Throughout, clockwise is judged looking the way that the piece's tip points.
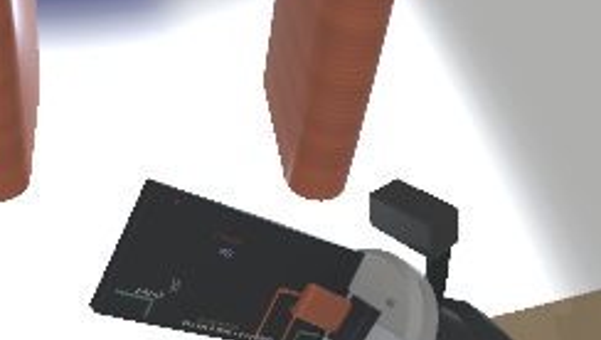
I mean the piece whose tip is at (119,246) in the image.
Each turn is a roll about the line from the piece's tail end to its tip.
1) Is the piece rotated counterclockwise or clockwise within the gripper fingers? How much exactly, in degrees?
1° clockwise
